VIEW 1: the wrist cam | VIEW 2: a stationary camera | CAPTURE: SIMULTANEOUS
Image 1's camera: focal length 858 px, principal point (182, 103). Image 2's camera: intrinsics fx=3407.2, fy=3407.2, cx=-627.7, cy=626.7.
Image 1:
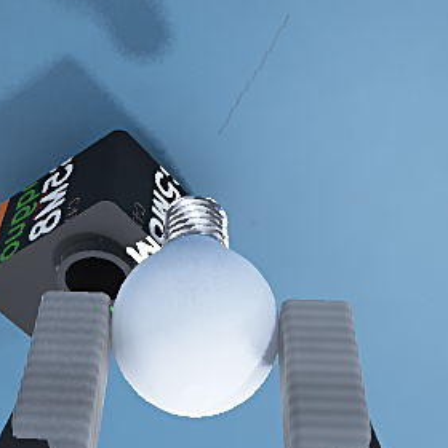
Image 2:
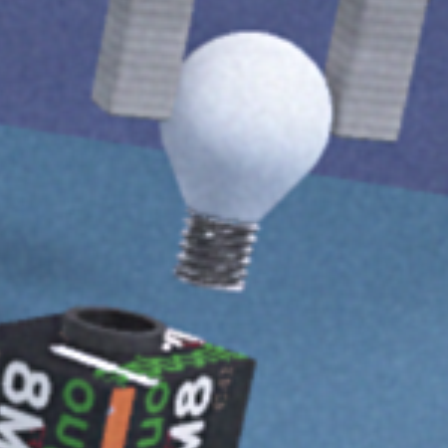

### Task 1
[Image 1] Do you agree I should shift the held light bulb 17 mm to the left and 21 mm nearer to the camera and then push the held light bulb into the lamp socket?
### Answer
No. That move goes the wrong way. Swing the held light bulb's tail end 2° further from the camera, pivoting on its leading end. Shift the held light bulb 17 mm to the left and 21 mm further from the camera. Then guide it straight in.
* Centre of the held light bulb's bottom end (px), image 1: (194, 218)
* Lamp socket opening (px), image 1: (95, 280)
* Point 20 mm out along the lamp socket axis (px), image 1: (81, 358)
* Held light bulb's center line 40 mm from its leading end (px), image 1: (195, 390)
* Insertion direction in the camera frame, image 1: [0.04, -0.54, 0.84]
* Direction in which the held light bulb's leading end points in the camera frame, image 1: [0.01, -0.51, 0.86]
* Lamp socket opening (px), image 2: (116, 320)
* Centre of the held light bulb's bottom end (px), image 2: (207, 283)
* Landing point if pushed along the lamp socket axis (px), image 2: (204, 298)
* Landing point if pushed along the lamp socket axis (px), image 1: (195, 209)
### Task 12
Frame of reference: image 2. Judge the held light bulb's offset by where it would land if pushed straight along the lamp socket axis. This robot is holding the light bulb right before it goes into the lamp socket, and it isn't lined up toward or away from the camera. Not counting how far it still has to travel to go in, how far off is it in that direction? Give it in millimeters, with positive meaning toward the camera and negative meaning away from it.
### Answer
-24 mm
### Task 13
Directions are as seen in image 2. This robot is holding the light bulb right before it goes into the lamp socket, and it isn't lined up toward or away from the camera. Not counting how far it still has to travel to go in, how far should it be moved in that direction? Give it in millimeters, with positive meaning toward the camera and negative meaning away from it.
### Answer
+24 mm
